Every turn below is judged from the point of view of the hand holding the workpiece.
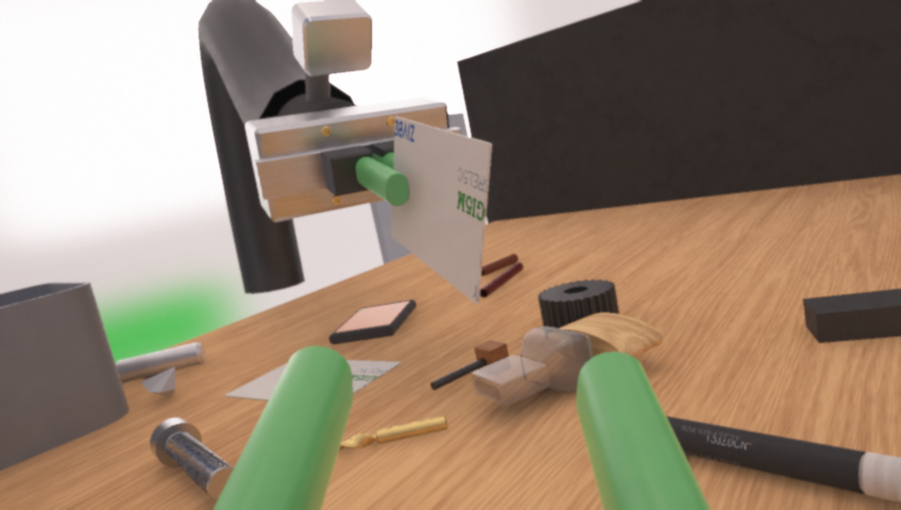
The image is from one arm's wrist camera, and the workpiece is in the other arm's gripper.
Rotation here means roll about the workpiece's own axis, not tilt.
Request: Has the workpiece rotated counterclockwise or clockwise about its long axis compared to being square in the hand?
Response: counterclockwise
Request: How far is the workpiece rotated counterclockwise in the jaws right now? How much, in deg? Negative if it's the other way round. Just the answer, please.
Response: 9.2
